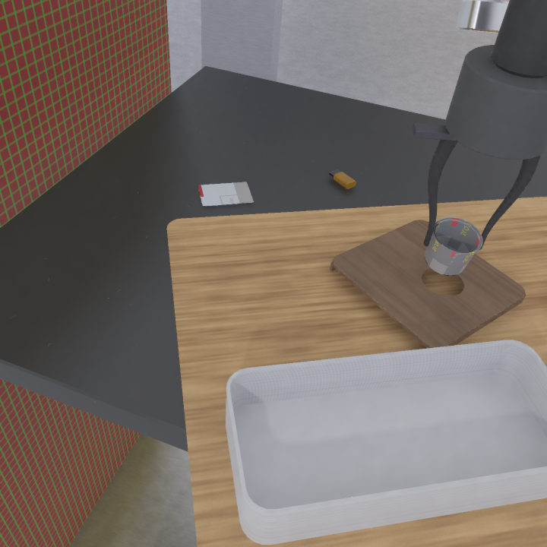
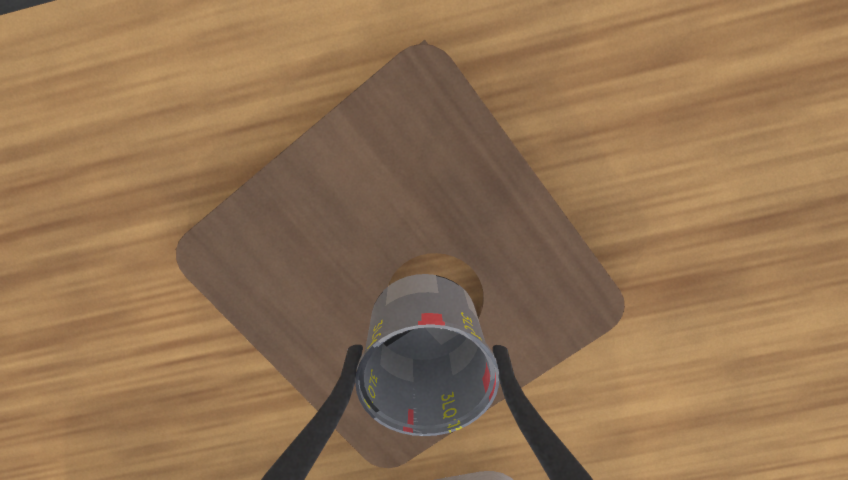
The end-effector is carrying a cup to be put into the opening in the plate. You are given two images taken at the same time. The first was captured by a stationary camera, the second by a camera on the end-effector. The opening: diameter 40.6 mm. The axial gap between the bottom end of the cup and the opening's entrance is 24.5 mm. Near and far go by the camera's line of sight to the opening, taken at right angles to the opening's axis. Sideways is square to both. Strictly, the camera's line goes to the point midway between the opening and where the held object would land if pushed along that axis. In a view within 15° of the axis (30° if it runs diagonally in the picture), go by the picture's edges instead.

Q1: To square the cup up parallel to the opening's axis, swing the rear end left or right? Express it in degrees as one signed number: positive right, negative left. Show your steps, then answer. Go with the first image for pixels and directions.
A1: Leading end at [444, 259]
30 mm back along its center line: [456, 238]
If it were straight, that would be at [453, 234]
The difference has a component of 3.6 px right
At about 1.16 px/mm, that's 3.6 / 1.16 = 3.1 mm
Its rear end leans asin(3.1 / 30) = 6° that way, so its leading end points left
Answer: -6

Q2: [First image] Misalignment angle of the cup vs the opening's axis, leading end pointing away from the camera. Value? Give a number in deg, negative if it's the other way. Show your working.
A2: If it were straight, the cup would be seen about 53° from end-on
It's seen about 46° from end-on
Its rear end leans 53 - 46 = 7° toward the camera, so its leading end points away from the camera
Answer: 7

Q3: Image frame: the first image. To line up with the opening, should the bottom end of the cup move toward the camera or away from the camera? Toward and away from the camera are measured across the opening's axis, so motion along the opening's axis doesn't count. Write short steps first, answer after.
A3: The first image: leading end at [444, 259], opening at [442, 281]
The second image: leading end at [423, 319], opening at [434, 299]
Let g be the gap along the axis, d the offset away from the first image's camera, and s the offset to the right in the first image
s ≈ -5.3 mm
In the first image it looks 19.7 mm out along the axis: 0.78 g + 0.63 d = 19.7
In the second image it looks 7.0 mm out along the axis: 0.41 g - 0.83 d + 0.39 s = 7.0
Solving: g = 24.4 mm, d = 1.1 mm
Answer: Toward

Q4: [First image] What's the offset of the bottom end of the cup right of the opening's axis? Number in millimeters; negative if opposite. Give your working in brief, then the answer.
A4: Leading end at [444, 259], opening at [442, 281]
Gap along the axis ≈ 24.5 mm
Pushed straight in, it lands at [437, 278]
Its miss has a component of 5.7 px left
Scale that way ≈ 1.08 px/mm
Offset = 5.7 / 1.08 = 5.3 mm
Answer: -5.3
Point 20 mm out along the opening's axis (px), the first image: [448, 265]
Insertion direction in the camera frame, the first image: [-0.07, 0.74, 0.67]
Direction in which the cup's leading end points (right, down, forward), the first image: [-0.11, 0.62, 0.77]
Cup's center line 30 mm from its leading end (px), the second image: [427, 374]
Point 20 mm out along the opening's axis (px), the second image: [435, 321]
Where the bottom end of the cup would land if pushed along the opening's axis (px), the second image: [424, 292]

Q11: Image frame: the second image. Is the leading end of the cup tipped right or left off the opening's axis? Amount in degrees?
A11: Left, 2 deg

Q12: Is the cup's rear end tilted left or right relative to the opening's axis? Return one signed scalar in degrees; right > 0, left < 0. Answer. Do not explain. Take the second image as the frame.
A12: 2
